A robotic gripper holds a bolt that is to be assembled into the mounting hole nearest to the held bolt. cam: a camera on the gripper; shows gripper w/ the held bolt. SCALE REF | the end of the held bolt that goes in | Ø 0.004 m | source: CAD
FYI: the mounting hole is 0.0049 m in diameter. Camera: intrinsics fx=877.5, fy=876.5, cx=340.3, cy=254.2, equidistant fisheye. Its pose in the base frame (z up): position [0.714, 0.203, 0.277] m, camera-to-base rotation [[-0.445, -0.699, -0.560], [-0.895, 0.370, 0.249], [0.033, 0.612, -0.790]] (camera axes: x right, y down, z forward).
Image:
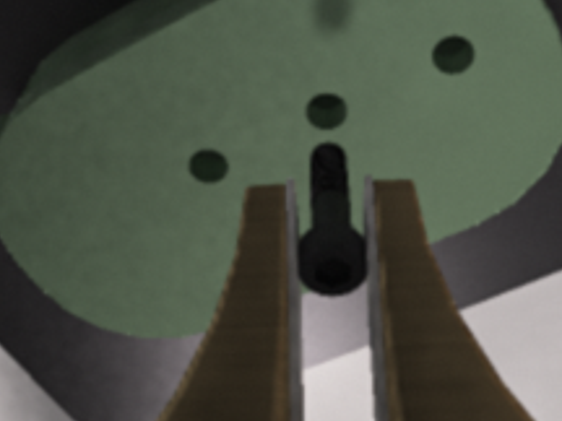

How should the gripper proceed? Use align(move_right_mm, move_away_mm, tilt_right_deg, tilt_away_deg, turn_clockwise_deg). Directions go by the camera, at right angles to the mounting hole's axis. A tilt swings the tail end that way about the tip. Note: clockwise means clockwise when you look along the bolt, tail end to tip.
align(0.0, 0.0, 0, 0, 0)
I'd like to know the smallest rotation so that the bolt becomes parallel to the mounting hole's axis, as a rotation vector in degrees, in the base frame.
[0, 0, 0]
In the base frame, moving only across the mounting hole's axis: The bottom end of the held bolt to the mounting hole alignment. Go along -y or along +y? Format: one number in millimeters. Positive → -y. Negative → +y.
0
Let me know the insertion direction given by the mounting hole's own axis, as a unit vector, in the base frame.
[0.00, 0.00, -1.00]
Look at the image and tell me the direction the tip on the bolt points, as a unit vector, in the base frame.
[0.00, 0.00, -1.00]
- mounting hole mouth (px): [326, 111]
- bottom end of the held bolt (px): [328, 157]
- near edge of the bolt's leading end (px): [327, 140]
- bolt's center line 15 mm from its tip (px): [331, 243]
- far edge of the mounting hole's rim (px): [327, 130]
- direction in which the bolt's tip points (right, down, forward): [-0.03, -0.61, 0.79]
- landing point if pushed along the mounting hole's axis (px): [326, 111]
